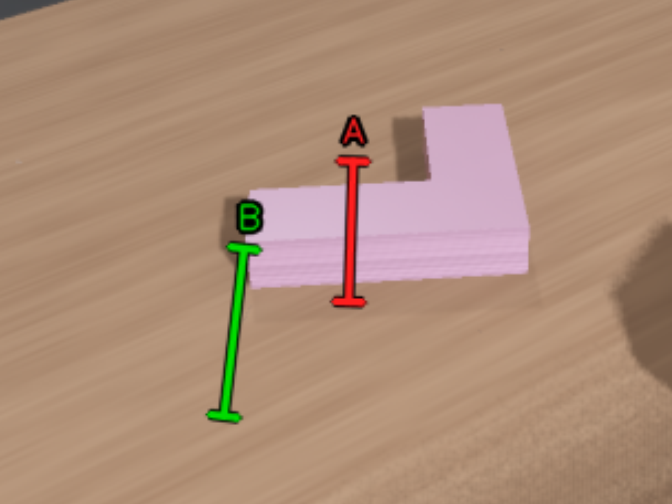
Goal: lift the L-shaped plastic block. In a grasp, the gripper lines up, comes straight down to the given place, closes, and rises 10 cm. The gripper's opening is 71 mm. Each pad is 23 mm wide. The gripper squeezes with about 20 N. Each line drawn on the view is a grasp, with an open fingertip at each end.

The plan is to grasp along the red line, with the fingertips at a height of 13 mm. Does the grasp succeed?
Yes.
